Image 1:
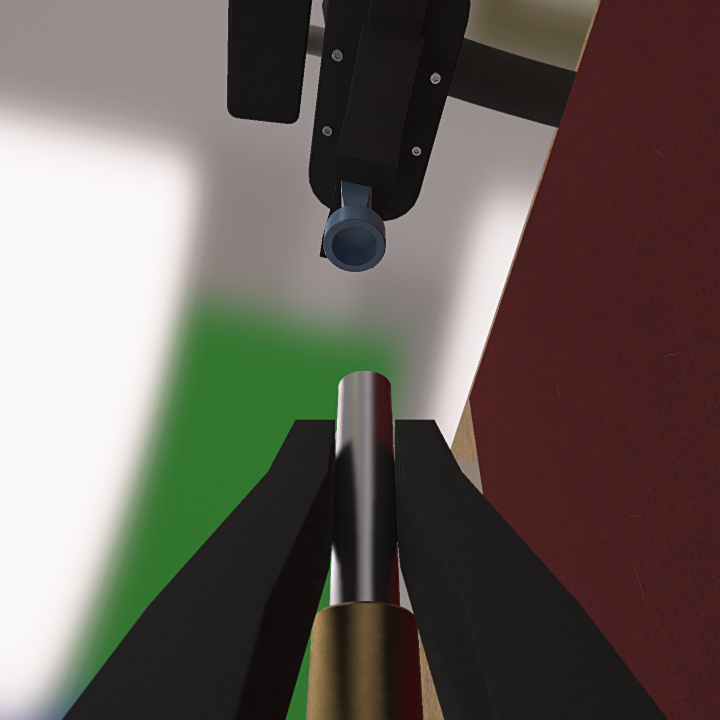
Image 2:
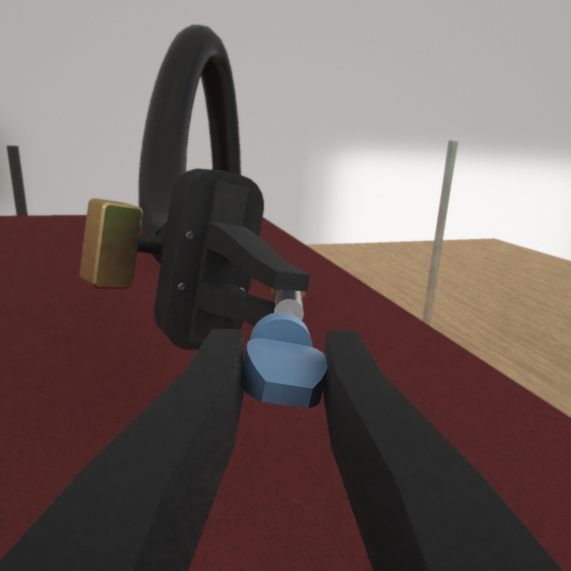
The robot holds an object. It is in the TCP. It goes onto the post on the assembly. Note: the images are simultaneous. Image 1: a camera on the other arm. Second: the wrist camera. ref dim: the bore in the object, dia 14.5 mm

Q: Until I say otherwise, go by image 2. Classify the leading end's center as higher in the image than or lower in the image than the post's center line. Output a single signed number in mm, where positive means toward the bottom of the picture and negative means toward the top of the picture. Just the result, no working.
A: -4

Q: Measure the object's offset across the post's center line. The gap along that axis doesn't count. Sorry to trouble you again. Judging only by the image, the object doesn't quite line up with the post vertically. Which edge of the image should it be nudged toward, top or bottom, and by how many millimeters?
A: Bottom, 4 mm

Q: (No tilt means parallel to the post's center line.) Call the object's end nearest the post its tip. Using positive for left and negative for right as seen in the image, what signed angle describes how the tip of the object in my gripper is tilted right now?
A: 3.4°

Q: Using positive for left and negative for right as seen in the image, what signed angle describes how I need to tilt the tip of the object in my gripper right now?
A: -3.4°

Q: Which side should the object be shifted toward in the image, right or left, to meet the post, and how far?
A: Right, 3 mm

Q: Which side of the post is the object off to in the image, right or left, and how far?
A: Left, 3 mm

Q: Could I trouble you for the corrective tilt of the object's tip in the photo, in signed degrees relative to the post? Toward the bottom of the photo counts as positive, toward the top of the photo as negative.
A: +1.8°

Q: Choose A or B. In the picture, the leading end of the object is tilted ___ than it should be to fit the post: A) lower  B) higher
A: B
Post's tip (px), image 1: (364,388)
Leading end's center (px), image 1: (354,246)
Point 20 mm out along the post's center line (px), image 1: (364,332)
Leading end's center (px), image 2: (280,340)
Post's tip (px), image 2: (288,313)
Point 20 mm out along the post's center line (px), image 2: (288,325)
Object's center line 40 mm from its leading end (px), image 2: (287,394)
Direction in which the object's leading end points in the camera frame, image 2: [-0.06, -0.19, 0.98]
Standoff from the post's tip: 55 mm
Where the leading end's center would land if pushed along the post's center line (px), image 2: (282,305)
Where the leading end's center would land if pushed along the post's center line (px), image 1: (351,378)
